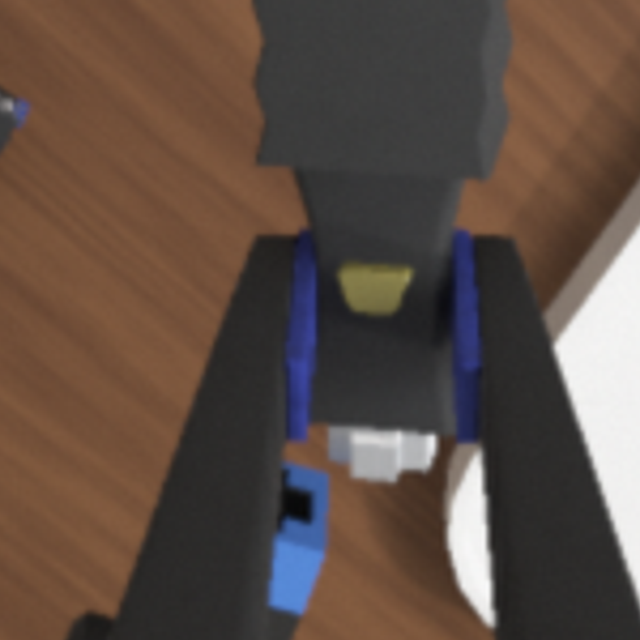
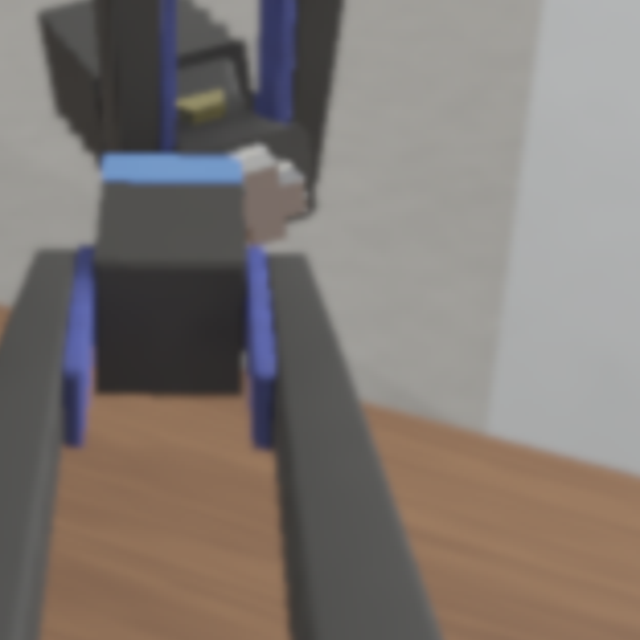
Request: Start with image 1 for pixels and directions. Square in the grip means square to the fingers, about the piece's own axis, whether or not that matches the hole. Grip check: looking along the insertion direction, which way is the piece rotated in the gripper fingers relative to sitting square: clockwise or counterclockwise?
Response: Clockwise
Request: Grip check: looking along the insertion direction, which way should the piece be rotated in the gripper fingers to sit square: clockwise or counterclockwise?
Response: Counterclockwise
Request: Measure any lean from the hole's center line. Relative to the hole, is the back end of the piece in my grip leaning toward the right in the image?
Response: No
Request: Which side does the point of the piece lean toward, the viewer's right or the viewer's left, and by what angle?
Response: The viewer's right, 18°
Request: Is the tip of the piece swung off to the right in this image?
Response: Yes.
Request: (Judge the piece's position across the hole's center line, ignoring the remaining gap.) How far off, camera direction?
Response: 2.4 mm too far from the camera.
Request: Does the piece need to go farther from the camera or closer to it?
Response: Closer to the camera, by 2.4 mm.
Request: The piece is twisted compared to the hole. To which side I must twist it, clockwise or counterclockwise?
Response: Counterclockwise
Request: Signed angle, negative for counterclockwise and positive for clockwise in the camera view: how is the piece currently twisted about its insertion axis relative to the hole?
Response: 10°
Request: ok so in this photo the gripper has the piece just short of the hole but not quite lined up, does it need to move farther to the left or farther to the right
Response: farther to the left
